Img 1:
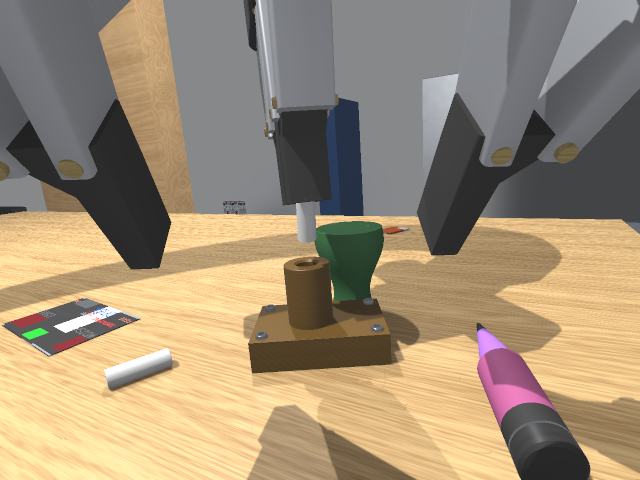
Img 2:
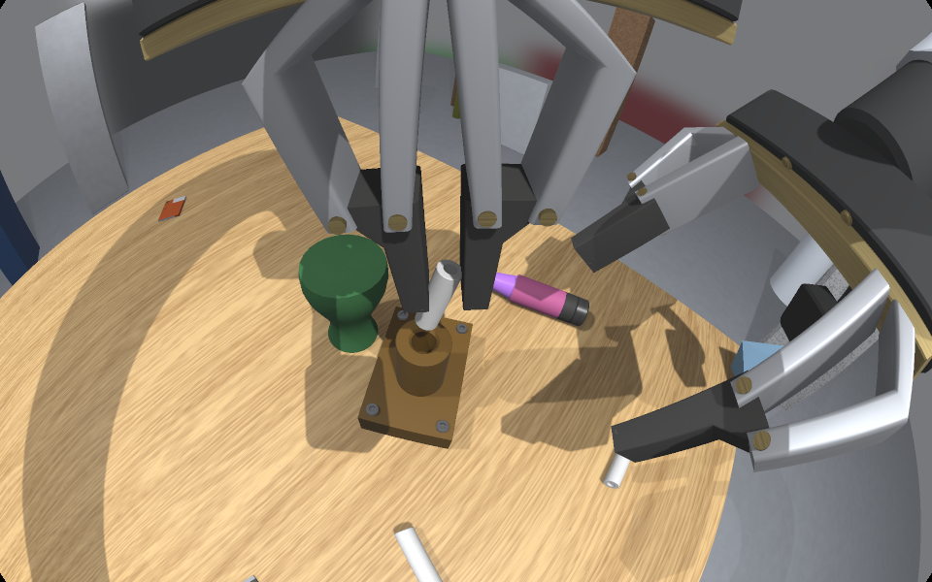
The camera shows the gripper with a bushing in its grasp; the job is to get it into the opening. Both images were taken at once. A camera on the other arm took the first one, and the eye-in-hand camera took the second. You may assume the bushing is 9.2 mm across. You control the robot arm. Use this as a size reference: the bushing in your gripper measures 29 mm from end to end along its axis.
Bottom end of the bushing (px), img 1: (307, 238)
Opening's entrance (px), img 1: (306, 262)
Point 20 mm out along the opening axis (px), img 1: (303, 224)
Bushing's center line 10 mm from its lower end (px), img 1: (306, 220)
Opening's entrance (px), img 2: (424, 340)
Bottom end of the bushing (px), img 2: (426, 320)
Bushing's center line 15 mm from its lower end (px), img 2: (437, 295)
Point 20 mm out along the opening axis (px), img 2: (427, 311)
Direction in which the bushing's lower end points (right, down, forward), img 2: [-0.35, 0.63, 0.69]
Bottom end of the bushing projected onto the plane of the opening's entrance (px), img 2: (424, 337)
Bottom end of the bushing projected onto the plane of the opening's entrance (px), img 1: (309, 262)

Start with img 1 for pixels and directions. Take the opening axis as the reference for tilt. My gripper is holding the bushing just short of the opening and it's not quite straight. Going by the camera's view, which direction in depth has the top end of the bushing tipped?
Toward the camera

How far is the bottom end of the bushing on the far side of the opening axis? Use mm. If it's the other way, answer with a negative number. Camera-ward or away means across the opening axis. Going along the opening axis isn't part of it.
0.2

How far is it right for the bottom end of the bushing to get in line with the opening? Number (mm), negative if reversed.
-1.4

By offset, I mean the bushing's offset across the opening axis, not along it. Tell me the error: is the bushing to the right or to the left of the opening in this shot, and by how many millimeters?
To the right, 1.4 millimeters
